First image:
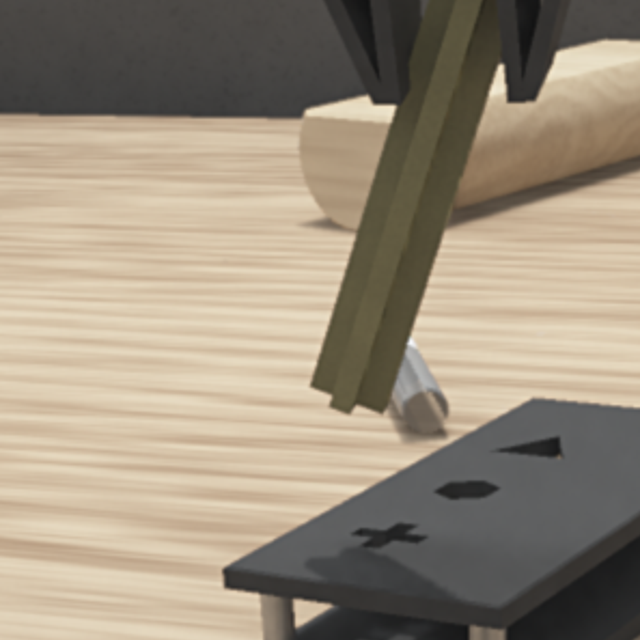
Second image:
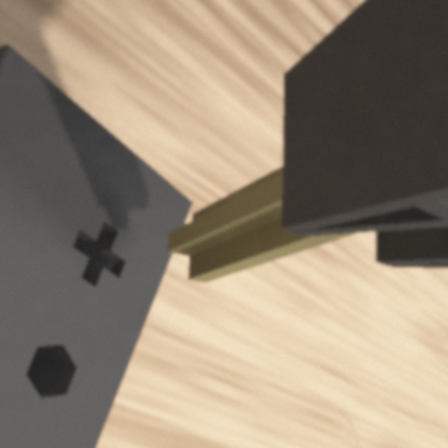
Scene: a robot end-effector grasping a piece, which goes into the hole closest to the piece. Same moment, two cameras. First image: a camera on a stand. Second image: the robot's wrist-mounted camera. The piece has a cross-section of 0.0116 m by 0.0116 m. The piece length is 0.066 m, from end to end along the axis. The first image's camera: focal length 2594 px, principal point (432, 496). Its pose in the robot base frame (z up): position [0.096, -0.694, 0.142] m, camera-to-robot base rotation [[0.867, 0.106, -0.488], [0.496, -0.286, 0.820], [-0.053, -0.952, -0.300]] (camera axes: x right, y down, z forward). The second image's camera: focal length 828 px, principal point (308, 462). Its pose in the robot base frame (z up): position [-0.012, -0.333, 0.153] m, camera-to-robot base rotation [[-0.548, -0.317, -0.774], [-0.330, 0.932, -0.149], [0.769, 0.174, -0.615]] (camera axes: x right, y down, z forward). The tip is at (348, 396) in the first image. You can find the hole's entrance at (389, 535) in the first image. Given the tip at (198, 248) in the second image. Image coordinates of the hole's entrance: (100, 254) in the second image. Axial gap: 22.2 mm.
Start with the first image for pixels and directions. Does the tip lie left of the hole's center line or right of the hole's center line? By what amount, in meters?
0.0047 m left

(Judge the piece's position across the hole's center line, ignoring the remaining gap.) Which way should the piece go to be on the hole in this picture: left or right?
right

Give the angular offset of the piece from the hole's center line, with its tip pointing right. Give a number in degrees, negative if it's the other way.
-19

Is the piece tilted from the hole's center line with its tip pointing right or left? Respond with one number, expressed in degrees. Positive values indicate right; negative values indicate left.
-19

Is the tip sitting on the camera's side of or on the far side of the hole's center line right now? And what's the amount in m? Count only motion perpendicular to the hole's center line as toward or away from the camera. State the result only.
0.0012 m to the camera's side

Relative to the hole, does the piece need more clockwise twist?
Yes.

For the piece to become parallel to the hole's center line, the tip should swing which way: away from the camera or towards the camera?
towards

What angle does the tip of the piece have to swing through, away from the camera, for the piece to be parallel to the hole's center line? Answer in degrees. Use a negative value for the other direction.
-11
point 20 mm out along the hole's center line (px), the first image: (381, 407)
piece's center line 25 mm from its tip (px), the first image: (396, 245)
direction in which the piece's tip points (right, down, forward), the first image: [-0.29, 0.85, 0.45]
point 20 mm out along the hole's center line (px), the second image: (170, 256)
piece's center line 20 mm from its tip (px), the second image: (248, 227)
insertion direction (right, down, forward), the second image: [-0.77, -0.17, 0.62]
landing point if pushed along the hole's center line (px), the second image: (119, 246)
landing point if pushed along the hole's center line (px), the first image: (357, 540)
